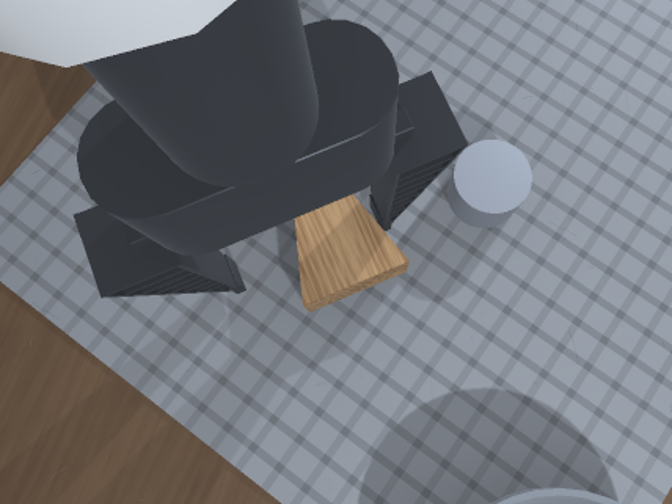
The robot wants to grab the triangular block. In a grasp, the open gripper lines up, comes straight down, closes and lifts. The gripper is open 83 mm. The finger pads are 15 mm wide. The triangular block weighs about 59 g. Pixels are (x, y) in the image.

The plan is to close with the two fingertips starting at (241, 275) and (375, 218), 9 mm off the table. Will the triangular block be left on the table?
No.
